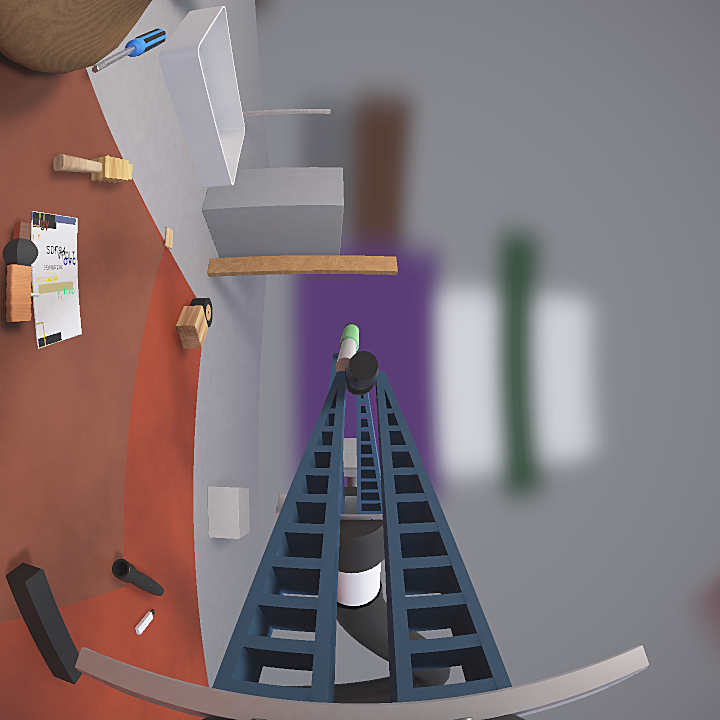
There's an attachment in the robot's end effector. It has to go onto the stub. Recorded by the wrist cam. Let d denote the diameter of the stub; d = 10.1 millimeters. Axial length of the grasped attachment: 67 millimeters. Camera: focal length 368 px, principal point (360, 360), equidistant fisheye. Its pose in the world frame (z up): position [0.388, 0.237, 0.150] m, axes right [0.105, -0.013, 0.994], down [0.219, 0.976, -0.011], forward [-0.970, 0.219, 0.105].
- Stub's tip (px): (345, 367)
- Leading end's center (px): (359, 381)
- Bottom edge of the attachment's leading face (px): (359, 395)
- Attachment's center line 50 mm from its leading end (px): (362, 370)
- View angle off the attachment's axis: 5°
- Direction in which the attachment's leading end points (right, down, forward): [-0.03, 0.13, 0.99]
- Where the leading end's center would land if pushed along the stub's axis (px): (359, 379)
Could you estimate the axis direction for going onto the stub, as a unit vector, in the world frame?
[-0.99, 0.00, 0.11]
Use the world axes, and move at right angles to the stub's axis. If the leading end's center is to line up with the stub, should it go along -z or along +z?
-z
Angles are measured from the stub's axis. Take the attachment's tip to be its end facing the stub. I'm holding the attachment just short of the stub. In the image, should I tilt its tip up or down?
Up
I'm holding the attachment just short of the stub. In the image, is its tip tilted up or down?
Down
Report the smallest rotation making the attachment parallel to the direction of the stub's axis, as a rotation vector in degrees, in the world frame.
[2, 1, 20]
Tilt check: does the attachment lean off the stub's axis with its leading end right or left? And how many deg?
Left, 2°
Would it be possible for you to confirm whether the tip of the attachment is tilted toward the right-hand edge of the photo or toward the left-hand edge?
It is tilted toward the left-hand edge.
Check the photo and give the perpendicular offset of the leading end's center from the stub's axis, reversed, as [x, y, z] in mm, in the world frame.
[-0.8, -6.5, -7.2]
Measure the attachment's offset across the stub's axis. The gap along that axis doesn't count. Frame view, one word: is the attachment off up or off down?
down
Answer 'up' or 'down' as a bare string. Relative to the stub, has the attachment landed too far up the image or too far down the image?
down
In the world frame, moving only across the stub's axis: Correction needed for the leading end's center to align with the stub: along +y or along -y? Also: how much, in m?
-y, 0.0065 m
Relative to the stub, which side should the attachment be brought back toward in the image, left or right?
Left
